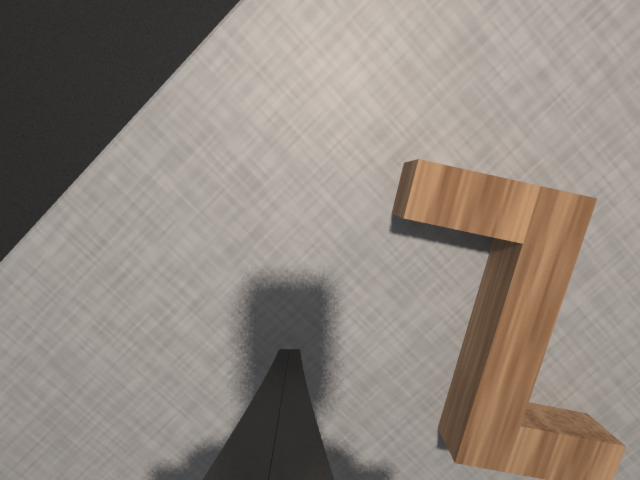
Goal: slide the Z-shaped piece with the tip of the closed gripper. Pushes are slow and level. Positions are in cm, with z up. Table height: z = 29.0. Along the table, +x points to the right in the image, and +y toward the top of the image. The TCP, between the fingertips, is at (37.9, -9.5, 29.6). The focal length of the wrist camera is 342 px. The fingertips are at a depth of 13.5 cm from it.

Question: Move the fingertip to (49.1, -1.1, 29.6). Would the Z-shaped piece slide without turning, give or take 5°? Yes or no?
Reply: No

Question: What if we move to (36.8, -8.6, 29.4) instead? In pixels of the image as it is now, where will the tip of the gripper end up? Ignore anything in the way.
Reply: (262, 331)

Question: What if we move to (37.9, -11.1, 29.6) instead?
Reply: (290, 391)
